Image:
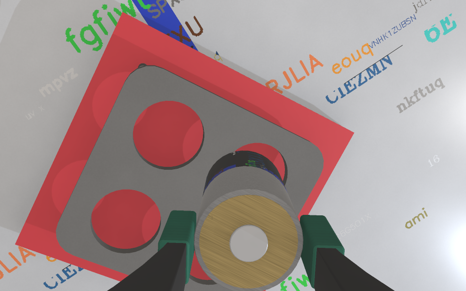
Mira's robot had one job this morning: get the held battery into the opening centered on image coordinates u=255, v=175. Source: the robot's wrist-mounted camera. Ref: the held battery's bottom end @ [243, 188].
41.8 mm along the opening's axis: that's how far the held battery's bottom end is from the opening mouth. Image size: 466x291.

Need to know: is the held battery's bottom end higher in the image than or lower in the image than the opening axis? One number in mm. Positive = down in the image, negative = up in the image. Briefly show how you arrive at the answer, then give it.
Tip at [243, 188], opening at [255, 175]
Gap along the axis ≈ 41.8 mm
Pushed straight in, it lands at [226, 160]
Its miss has a component of 16.3 px up in the image
Scale that way ≈ 1.85 px/mm
Offset = 16.3 / 1.85 = 8.8 mm
Answer: -8.8
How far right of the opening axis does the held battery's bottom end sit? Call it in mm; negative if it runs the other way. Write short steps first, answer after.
Tip at [243, 188], opening at [255, 175]
Gap along the axis ≈ 41.8 mm
Pushed straight in, it lands at [226, 160]
Its miss has a component of 28.5 px left
Scale that way ≈ 1.9 px/mm
Offset = 28.5 / 1.9 = 15.0 mm
Answer: -15.0
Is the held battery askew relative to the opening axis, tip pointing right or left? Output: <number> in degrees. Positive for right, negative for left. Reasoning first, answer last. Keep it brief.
Tip at [243, 188]
50 mm back along its center line: [247, 229]
If it were straight, that would be at [275, 239]
The difference has a component of 27.2 px left
At about 3.0 px/mm, that's 27.2 / 3.0 = 9.1 mm
Its back end leans asin(9.1 / 50) = 10° that way, so its tip points right
Answer: 10
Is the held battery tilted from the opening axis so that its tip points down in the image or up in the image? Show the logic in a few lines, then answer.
Tip at [243, 188]
50 mm back along its center line: [247, 229]
If it were straight, that would be at [275, 239]
The difference has a component of 11.0 px up in the image
At about 2.83 px/mm, that's 11.0 / 2.83 = 3.9 mm
Its back end leans asin(3.9 / 50) = 4° that way, so its tip points down in the image
Answer: down
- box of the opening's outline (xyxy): [222, 142, 287, 206]
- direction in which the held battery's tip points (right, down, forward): [0.00, -0.18, 0.98]
